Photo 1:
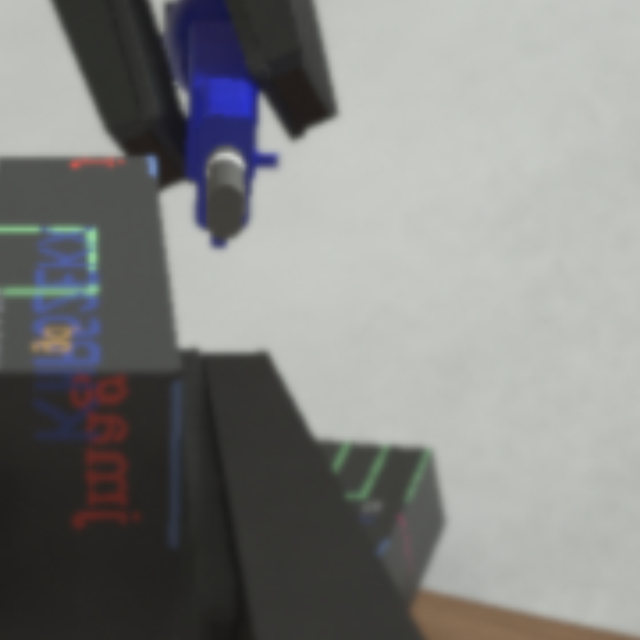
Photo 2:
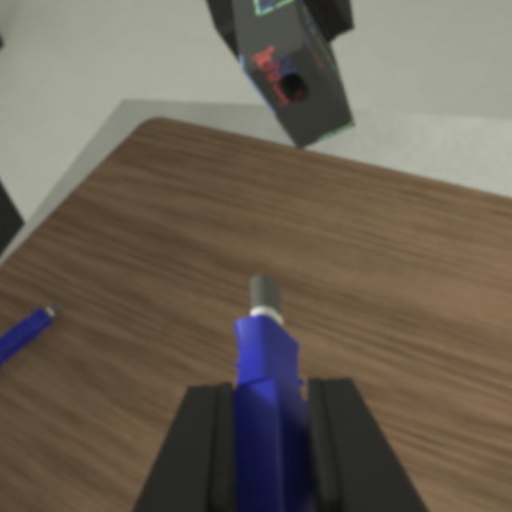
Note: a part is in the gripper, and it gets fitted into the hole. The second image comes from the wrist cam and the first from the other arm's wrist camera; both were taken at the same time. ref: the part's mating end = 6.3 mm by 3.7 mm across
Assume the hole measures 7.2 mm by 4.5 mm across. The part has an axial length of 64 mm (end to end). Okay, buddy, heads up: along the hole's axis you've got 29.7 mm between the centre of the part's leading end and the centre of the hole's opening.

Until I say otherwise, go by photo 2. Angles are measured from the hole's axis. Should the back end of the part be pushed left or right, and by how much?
Right, 4°

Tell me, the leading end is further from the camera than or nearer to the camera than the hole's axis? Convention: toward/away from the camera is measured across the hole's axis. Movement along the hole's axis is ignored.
further

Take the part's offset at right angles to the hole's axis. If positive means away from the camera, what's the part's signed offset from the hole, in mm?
+14.9 mm

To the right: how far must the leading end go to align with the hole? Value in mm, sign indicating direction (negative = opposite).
10.3

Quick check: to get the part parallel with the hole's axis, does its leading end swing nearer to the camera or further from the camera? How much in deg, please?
further, 1°

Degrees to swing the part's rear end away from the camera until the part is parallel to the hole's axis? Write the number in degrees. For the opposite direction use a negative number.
-1

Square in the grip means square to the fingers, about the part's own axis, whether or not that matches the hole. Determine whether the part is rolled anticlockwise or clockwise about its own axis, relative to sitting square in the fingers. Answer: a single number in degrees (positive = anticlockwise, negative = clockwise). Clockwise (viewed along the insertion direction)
27

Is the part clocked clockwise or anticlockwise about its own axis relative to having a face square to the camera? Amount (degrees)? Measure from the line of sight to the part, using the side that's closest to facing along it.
anticlockwise, 27°
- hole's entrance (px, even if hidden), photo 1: [73, 248]
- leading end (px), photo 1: [225, 213]
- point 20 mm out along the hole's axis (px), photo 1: [72, 152]
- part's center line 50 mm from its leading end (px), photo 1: [219, 48]
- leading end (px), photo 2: [265, 283]
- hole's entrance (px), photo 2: [294, 88]
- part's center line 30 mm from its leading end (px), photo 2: [274, 455]
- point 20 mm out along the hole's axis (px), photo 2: [311, 169]
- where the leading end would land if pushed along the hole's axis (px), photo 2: [248, 156]
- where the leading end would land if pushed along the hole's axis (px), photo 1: [257, 362]
